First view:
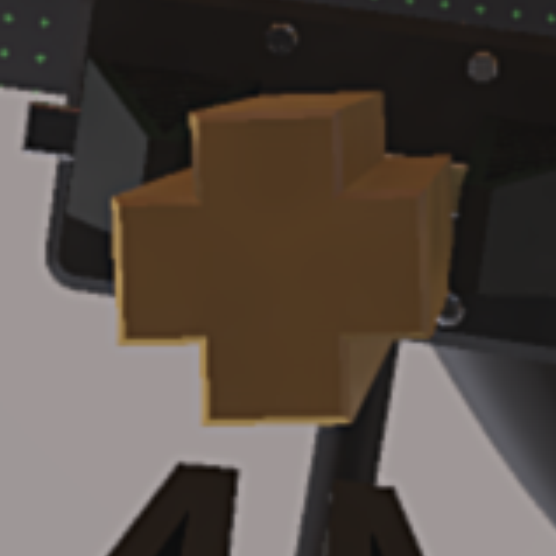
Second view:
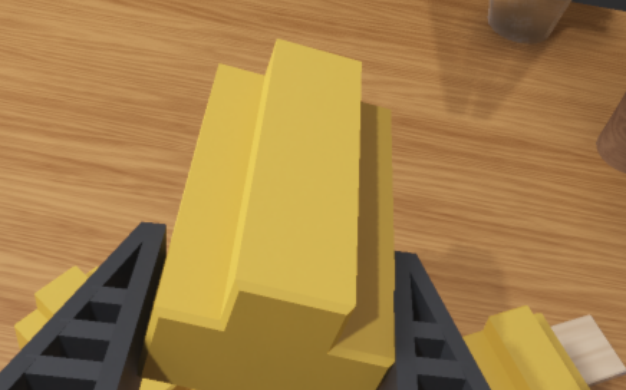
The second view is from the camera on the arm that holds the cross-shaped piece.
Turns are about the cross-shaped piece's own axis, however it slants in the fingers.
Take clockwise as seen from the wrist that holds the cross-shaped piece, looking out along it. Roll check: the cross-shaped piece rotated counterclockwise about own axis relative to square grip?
no
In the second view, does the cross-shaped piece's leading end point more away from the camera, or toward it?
away
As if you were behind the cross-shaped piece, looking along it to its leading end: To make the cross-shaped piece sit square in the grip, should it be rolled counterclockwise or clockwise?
counterclockwise
